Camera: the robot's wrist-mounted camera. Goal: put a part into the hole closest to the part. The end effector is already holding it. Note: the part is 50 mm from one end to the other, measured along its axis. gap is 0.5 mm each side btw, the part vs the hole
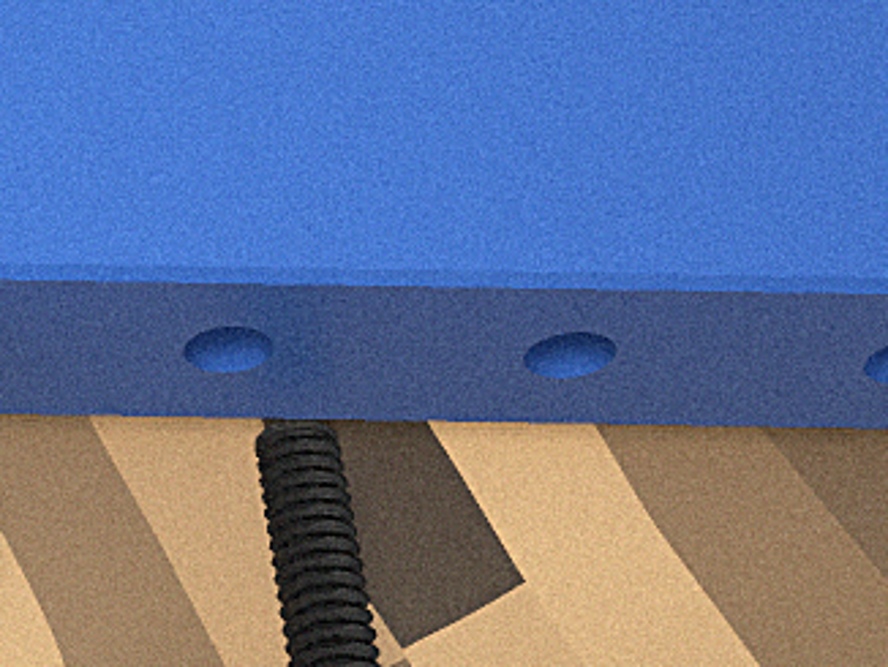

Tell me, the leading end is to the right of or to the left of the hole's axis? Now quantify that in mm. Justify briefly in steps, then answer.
Leading end at (296, 438), hole at (228, 349)
Gap along the axis ≈ 11.1 mm
Pushed straight in, it lands at (277, 327)
Its miss has a component of 51.4 px to the right
Scale that way ≈ 10.31 px/mm
Offset = 51.4 / 10.31 = 5.0 mm
=> 5.0 mm right
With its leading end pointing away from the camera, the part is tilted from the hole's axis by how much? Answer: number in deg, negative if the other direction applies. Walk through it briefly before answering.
Leading end at (296, 438)
10 mm back along its center line: (314, 549)
If it were straight, that would be at (314, 549)
The difference has a component of 0.0 px further from the camera
At about 4.9 px/mm, that's 0.0 / 4.9 = 0.0 mm
Its tail end leans asin(0.0 / 10) = 0° that way
=> 0
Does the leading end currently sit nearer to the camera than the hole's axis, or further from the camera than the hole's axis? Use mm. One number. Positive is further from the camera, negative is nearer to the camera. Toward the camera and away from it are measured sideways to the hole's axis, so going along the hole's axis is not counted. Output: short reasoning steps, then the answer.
Leading end at (296, 438), hole at (228, 349)
Gap along the axis ≈ 11.1 mm
Pushed straight in, it lands at (277, 327)
Its miss has a component of 18.0 px nearer to the camera
Scale that way ≈ 5.18 px/mm
Offset = 18.0 / 5.18 = 3.5 mm
=> -3.5
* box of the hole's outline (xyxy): [183, 326, 274, 372]
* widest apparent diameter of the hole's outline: 91 px
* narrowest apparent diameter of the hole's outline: 45 px
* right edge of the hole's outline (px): (273, 345)
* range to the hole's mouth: 19.9 cm
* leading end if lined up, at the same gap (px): (245, 460)
